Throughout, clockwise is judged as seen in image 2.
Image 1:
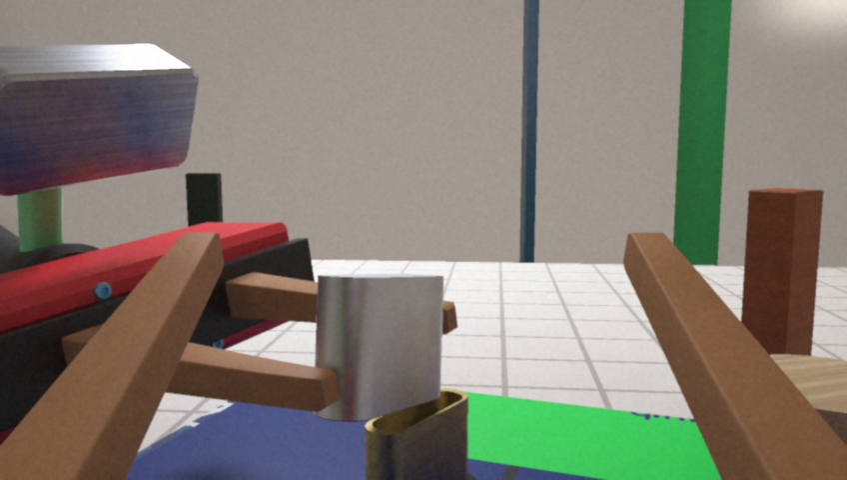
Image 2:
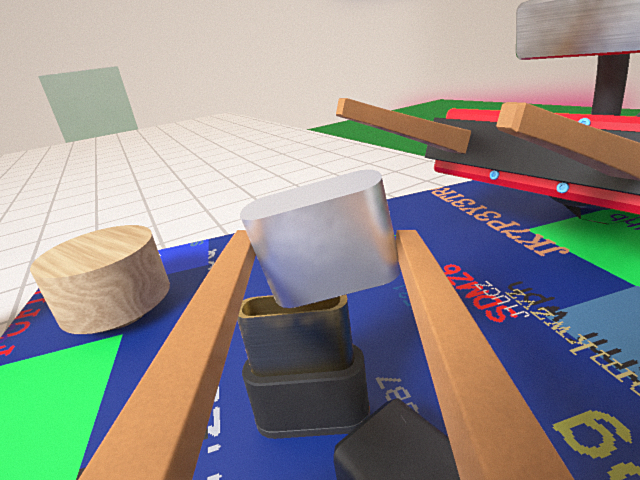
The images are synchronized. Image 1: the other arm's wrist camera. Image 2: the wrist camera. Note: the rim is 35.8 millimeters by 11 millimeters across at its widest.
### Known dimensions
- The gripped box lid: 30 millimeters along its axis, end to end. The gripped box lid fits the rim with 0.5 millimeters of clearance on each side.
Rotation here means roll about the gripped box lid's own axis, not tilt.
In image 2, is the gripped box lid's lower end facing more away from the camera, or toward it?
away
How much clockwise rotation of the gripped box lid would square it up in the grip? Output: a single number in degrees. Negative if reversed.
3.7
